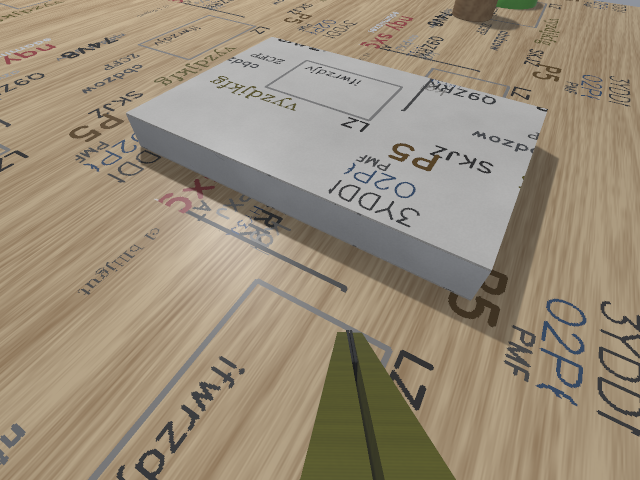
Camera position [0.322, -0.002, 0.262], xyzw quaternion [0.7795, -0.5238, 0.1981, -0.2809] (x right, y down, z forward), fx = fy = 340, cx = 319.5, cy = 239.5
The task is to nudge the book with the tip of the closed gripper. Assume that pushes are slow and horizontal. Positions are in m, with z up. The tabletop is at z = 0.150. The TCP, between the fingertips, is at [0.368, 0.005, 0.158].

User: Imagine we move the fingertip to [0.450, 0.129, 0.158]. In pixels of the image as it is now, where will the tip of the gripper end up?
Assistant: [182, 128]

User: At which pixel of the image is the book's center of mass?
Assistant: [340, 128]

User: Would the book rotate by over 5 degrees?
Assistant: Yes.
